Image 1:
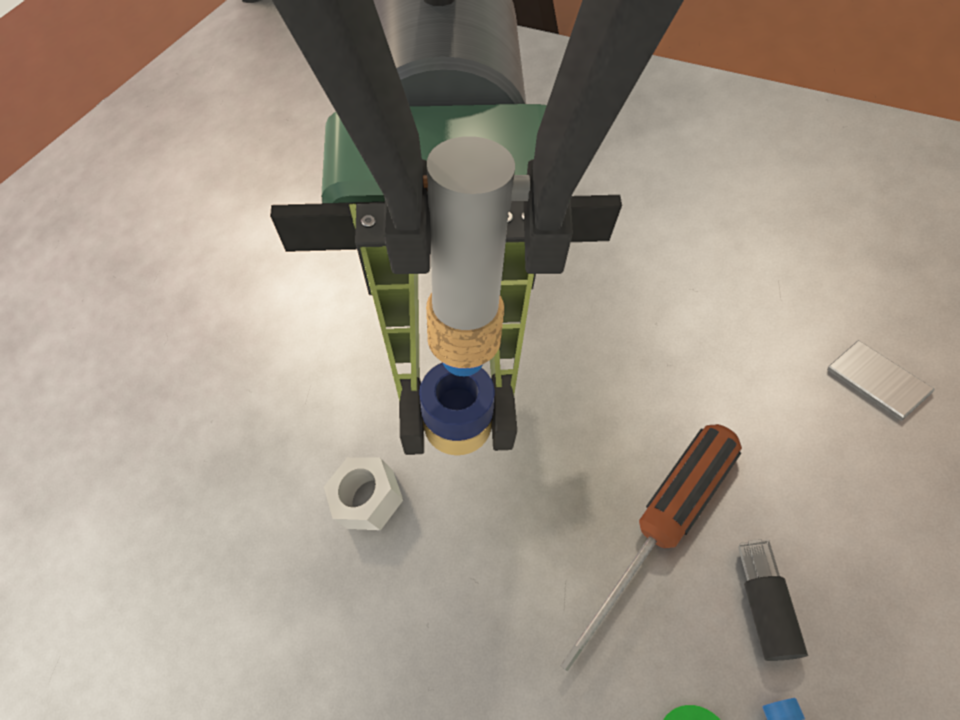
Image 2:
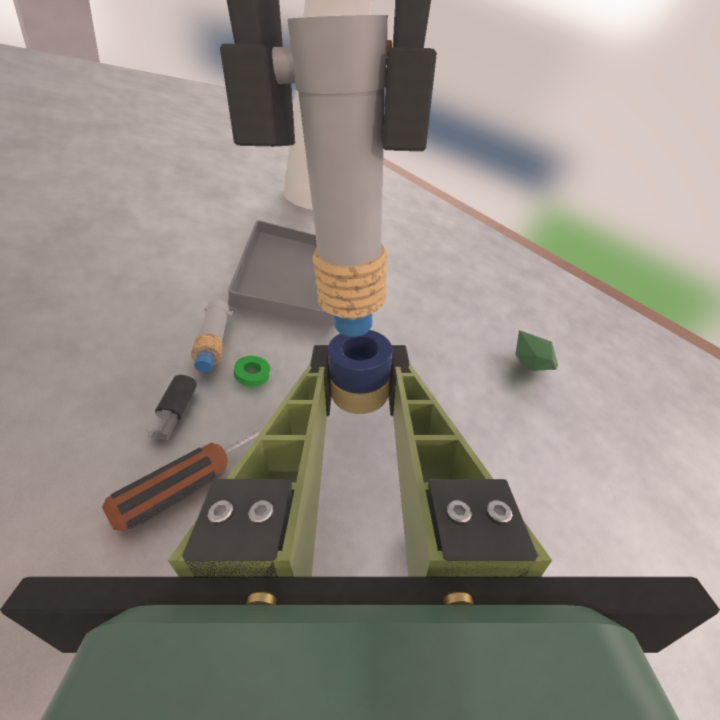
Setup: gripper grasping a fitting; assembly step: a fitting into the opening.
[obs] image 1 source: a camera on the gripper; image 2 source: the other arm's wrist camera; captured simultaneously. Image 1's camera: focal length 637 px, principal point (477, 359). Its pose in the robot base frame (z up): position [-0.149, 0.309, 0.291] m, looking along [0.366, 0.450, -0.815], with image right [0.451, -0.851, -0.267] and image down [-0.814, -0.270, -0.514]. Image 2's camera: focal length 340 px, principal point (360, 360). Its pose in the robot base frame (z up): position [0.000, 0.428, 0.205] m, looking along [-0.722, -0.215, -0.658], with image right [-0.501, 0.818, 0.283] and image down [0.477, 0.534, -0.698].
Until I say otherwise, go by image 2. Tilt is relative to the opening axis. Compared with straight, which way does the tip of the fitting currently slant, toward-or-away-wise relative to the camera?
Away from the camera

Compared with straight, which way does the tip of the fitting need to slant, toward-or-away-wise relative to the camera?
Toward the camera

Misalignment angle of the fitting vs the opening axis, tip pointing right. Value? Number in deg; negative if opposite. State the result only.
2

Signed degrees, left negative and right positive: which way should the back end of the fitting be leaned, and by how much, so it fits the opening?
+2°

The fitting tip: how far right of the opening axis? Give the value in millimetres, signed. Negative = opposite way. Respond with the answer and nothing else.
-2.1

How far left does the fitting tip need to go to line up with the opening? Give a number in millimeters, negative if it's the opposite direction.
-2.1

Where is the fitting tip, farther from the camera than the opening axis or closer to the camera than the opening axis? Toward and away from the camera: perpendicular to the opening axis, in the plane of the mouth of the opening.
closer
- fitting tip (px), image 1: (463, 359)
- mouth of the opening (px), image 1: (457, 390)
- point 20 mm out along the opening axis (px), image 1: (456, 355)
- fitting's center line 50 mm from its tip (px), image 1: (468, 235)
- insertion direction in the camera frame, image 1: [-0.02, 0.53, 0.85]
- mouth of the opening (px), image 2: (360, 347)
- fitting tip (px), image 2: (353, 324)
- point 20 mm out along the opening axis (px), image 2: (360, 298)
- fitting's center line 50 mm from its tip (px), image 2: (344, 145)
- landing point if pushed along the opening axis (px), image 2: (353, 353)
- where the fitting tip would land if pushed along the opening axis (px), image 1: (463, 380)

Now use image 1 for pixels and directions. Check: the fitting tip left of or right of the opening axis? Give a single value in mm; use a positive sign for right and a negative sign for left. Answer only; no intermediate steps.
2.0

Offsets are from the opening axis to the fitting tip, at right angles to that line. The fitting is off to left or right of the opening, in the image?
Right
